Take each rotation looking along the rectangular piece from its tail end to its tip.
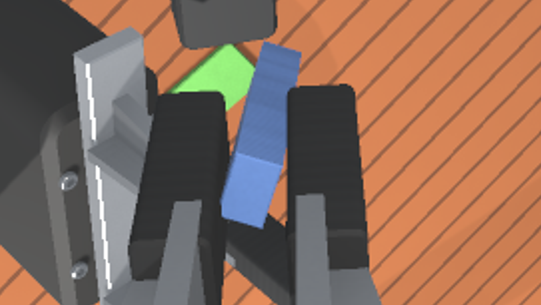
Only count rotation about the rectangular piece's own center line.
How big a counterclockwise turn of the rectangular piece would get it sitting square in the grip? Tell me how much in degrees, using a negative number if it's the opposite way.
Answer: 20

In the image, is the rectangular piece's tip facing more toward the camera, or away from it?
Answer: away

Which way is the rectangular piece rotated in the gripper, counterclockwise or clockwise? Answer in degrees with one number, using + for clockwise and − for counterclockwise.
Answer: 20
